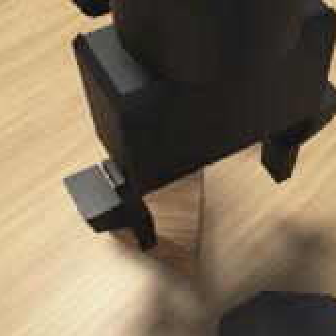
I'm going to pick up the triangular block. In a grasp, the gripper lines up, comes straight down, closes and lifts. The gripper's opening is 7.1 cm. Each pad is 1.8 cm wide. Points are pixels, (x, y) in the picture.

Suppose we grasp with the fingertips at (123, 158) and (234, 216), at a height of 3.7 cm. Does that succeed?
No
